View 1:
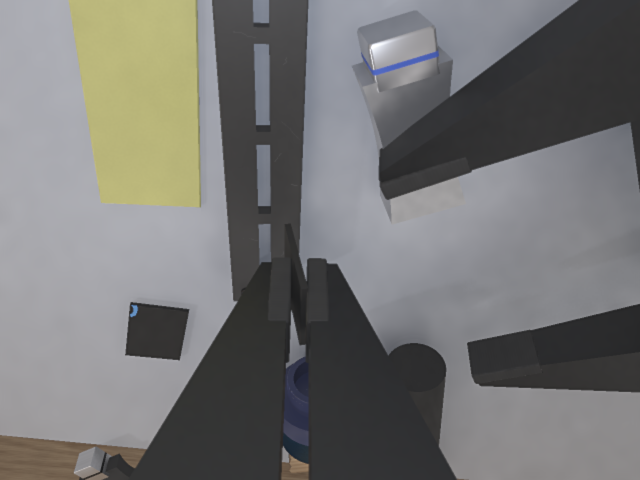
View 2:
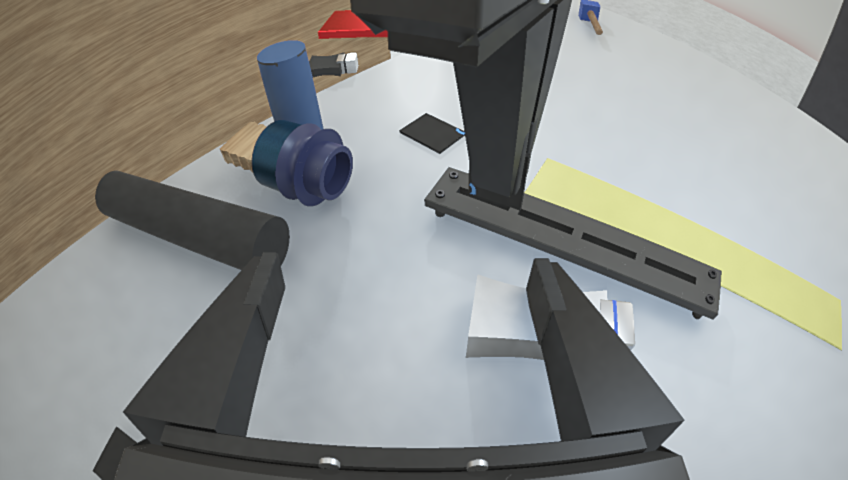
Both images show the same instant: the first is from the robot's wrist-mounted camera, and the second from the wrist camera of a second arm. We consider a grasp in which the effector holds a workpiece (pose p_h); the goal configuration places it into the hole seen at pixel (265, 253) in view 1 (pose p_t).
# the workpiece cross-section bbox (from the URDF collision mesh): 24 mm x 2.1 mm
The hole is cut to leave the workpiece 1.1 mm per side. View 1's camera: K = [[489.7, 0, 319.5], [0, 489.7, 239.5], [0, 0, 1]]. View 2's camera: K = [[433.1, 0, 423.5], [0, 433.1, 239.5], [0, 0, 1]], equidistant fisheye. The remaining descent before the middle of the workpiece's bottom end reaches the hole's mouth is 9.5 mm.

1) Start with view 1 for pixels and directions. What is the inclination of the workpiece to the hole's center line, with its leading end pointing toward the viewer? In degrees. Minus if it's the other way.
0
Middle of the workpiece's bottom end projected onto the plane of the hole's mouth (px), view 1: [285, 235]
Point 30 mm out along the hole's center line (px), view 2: [488, 147]

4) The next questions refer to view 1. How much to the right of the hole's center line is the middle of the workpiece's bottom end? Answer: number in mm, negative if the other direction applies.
7.9
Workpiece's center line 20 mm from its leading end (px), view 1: [296, 290]

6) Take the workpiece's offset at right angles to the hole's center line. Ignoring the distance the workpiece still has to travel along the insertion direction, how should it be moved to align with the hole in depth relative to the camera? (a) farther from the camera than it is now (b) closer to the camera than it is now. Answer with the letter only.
a

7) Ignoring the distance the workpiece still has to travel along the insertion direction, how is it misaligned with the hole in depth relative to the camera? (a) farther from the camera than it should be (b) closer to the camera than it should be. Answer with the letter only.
b
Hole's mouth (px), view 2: [483, 198]
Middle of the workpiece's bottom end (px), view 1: [287, 251]
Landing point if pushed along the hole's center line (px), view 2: [493, 214]
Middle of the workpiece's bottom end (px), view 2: [495, 200]

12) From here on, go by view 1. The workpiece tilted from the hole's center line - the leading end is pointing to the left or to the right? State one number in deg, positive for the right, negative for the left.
-5

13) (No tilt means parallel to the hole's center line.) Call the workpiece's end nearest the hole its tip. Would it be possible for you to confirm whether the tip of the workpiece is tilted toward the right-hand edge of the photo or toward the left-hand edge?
It is tilted toward the left-hand edge.
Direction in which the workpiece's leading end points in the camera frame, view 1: [-0.20, -0.60, 0.78]
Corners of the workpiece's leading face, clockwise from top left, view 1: [284, 223], [290, 223], [290, 277], [284, 278]

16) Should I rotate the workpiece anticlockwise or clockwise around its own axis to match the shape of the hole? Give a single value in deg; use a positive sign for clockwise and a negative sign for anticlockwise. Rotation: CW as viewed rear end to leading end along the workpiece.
1

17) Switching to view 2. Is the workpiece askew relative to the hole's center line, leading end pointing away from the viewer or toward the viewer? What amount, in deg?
Away, 5°

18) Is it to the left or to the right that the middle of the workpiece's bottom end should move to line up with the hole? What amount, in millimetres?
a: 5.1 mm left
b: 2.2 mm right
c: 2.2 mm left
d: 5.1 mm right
a

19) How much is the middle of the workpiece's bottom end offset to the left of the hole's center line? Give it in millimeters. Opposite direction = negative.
-5.1
